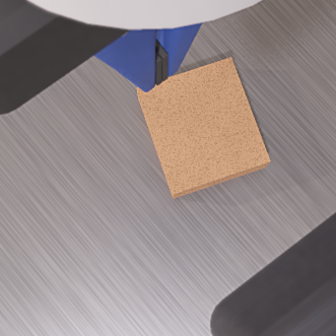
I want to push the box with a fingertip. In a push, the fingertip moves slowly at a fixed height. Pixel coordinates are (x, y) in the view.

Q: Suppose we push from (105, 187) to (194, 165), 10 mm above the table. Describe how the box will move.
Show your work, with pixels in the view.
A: In the view, it goes mostly right.
The center of mass is at (201, 128).
The push's line passes below the center of mass.
Pushing right, below the center of mass, turns it counterclockwise.
Answer: It slides, and turns counterclockwise by about 25° (seen from above).
